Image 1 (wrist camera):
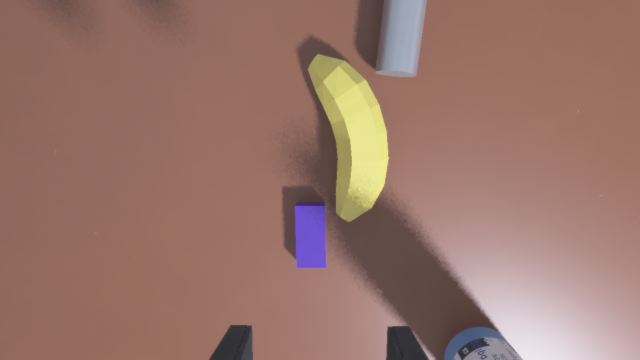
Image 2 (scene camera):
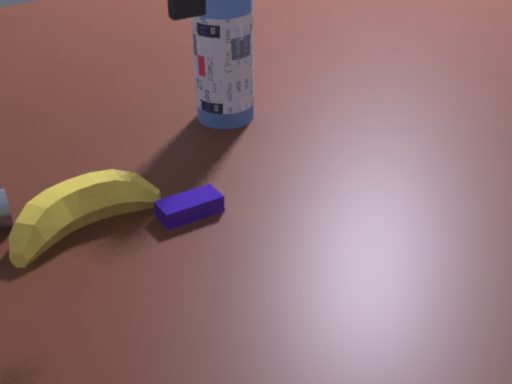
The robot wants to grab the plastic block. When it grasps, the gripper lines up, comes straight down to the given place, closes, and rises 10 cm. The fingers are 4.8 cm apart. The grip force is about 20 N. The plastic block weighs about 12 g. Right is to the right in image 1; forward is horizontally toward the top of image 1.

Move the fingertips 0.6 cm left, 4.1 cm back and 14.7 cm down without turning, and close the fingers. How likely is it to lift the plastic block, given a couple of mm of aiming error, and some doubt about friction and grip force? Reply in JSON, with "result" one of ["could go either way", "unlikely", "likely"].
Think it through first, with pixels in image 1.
Open fingertips: (281, 284) and (344, 285)
Their height above the table: 0.8 cm
Way in: clear.
Between the pads: nothing. They close 0.5 cm to the side of it.
Answer: {"result": "unlikely"}
